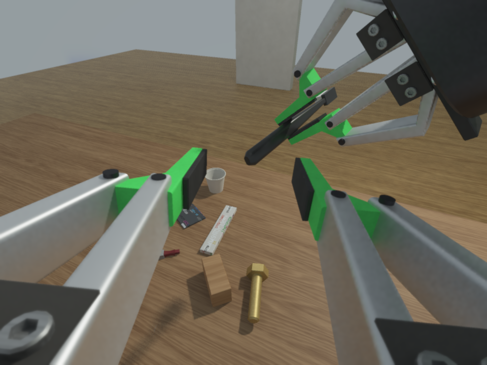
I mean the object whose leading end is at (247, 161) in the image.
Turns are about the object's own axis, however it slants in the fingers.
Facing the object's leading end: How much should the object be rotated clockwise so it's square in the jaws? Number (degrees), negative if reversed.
-17
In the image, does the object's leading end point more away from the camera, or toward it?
toward
